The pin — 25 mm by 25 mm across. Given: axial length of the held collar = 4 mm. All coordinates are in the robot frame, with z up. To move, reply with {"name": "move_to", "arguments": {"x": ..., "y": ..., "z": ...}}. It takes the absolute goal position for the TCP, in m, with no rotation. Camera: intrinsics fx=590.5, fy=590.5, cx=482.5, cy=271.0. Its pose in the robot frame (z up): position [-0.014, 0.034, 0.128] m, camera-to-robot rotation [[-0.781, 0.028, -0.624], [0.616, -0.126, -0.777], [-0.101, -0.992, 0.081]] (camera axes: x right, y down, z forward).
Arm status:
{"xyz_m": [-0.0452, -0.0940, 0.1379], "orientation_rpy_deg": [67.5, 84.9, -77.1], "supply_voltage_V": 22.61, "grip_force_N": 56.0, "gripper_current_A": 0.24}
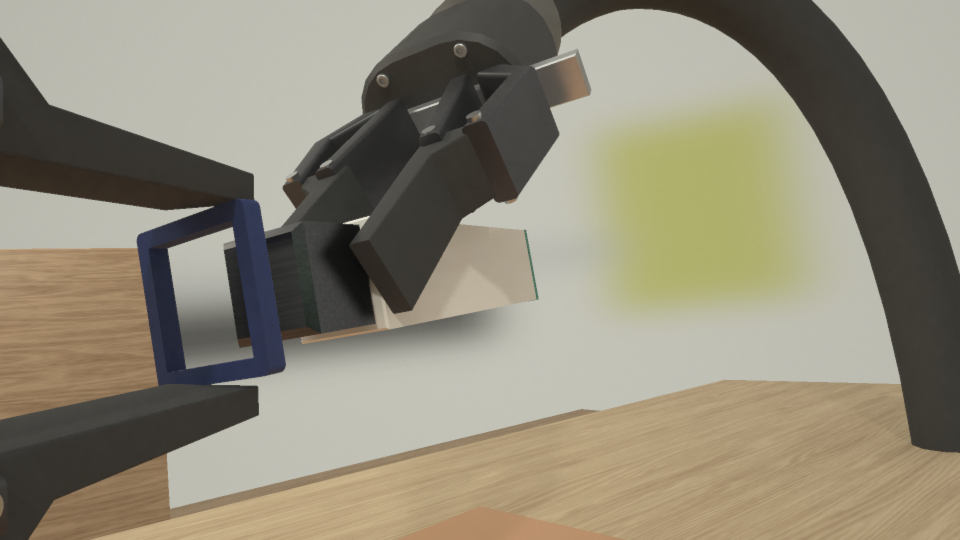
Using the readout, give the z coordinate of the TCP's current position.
0.1379 m
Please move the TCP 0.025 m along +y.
{"name": "move_to", "arguments": {"x": -0.0452, "y": -0.0690, "z": 0.1379}}
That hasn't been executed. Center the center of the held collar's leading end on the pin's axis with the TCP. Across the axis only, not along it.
{"name": "move_to", "arguments": {"x": -0.0457, "y": -0.0928, "z": 0.1395}}
